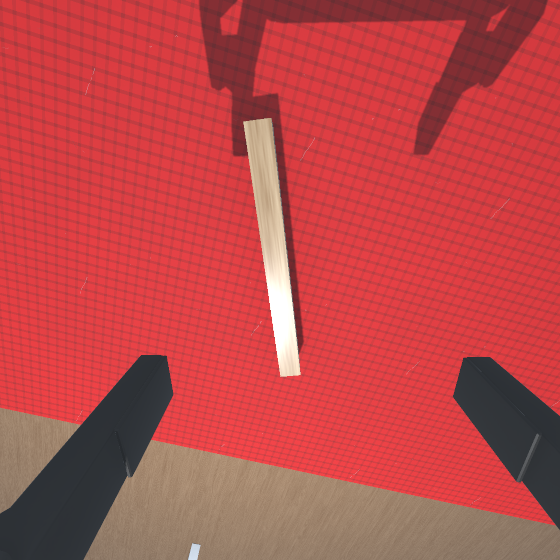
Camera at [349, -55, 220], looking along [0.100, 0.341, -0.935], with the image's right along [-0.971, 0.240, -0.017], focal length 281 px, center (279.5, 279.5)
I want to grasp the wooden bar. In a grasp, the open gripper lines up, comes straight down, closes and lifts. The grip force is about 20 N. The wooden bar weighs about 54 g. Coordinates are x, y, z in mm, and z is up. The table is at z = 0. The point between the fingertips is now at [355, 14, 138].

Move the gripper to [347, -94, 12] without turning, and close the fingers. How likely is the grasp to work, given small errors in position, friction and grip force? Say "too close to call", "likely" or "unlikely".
too close to call
